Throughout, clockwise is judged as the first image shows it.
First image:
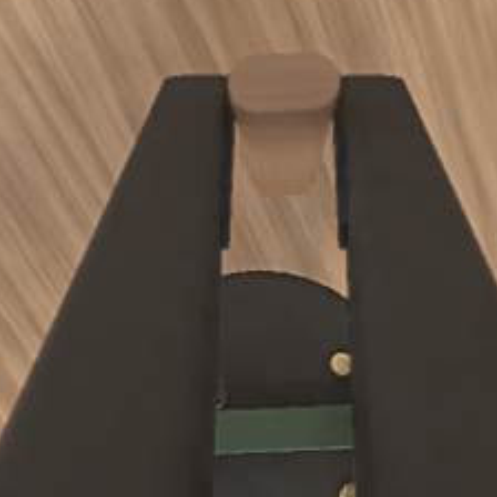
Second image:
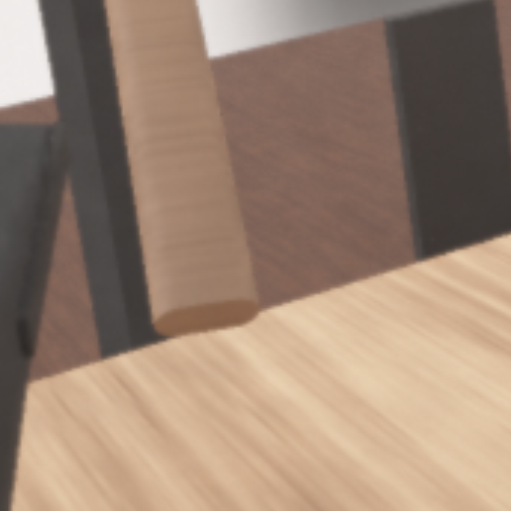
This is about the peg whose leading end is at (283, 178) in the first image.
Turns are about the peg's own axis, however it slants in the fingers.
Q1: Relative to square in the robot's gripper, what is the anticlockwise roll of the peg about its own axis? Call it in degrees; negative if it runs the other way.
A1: 3
